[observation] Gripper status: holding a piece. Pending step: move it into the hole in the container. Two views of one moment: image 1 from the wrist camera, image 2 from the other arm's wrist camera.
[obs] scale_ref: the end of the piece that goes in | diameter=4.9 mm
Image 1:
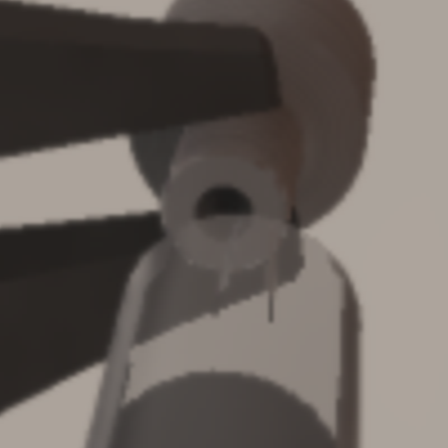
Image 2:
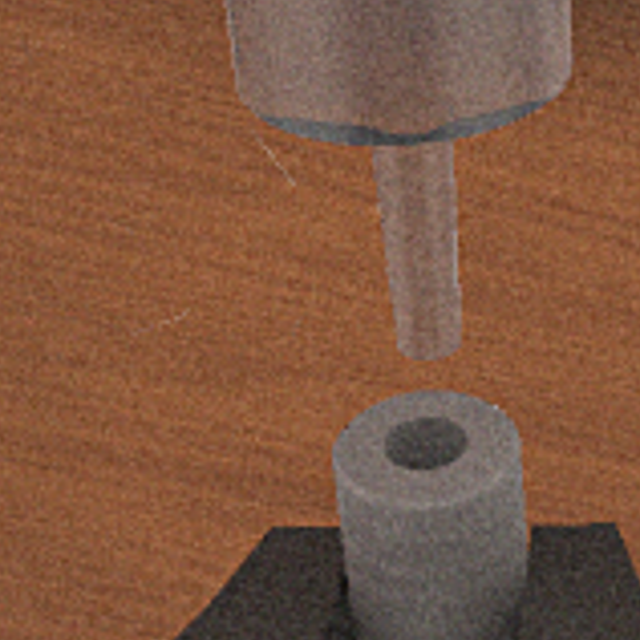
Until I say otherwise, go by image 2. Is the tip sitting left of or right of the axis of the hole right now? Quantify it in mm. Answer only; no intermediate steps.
right, 0.8 mm

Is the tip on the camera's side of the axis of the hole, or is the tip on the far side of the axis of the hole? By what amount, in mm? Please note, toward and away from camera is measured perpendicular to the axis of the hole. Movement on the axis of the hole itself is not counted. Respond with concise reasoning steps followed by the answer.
Image 2: tip at (429, 342), hole at (425, 443)
Image 1: tip at (253, 236), hole at (224, 213)
Let g be the gap along the axis, d the offset away from image 2's camera, and s the offset to the right in image 2
s ≈ 0.8 mm
In image 2 it looks 6.1 mm out along the axis: 0.78 g + 0.62 d = 6.1
In image 1 it looks 2.9 mm across the axis (right is positive): 0.86 d + 0.51 s = 2.9
Solving: g = 5.5 mm, d = 2.9 mm
Answer: far side, 2.9 mm
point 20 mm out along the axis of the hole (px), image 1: (199, 303)
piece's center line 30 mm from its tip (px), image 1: (233, 388)
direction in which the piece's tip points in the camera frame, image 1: [-0.06, -0.41, 0.91]
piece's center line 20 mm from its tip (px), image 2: (403, 46)
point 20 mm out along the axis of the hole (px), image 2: (397, 164)
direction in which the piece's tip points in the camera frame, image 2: [0.01, 0.86, 0.51]
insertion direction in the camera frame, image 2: [0.02, 0.84, 0.54]
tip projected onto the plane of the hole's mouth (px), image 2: (435, 412)
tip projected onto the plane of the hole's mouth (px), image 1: (259, 213)
